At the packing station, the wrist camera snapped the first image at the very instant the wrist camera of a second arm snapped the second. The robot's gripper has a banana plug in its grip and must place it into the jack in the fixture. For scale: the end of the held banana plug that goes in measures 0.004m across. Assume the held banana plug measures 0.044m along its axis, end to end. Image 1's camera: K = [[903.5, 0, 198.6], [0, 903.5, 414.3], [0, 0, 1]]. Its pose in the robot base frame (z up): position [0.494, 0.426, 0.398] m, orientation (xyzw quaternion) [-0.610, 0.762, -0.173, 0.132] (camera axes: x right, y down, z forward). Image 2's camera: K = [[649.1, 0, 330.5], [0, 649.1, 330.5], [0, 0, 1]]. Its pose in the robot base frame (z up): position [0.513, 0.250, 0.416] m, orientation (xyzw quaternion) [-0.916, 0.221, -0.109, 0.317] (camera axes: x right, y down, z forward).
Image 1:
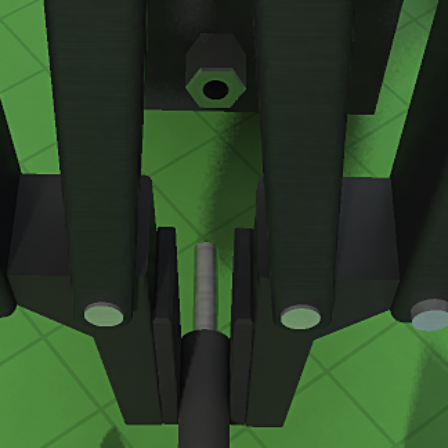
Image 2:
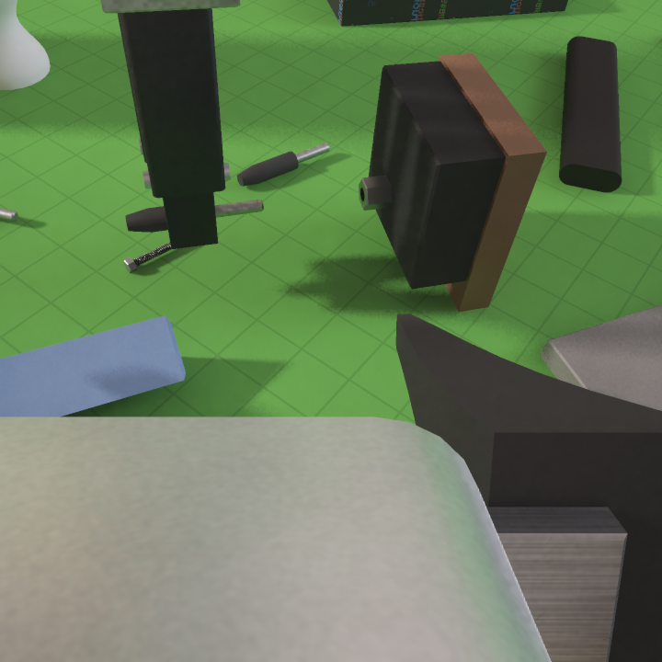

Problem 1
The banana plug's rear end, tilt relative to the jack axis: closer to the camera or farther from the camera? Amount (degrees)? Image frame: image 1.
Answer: 1° farther

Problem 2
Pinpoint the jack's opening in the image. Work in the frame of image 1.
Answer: (215, 89)

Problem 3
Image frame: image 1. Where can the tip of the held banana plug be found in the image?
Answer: (206, 246)

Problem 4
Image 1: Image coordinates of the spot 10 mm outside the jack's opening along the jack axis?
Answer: (215, 132)

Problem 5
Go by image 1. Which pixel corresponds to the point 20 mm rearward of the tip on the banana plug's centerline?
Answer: (205, 352)

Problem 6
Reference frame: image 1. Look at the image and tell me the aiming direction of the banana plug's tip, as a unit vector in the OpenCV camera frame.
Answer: [0.01, -0.91, 0.41]

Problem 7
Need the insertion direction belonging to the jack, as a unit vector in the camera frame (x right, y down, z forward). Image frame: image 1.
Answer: [0.02, -0.91, 0.42]

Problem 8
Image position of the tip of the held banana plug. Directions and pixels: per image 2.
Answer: (262, 205)

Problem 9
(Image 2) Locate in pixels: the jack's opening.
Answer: (362, 194)

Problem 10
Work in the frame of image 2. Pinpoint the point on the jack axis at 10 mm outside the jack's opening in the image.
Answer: (334, 197)

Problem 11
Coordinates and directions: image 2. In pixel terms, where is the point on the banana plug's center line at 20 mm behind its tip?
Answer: (202, 213)

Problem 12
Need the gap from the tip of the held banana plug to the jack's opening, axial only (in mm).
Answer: 34

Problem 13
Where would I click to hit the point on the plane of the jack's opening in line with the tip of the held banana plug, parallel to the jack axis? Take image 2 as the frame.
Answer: (361, 193)

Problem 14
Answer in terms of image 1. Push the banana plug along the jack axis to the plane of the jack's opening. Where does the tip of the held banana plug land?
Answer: (209, 91)

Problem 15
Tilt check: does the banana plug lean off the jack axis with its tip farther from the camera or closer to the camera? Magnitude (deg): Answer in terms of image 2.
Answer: 0°
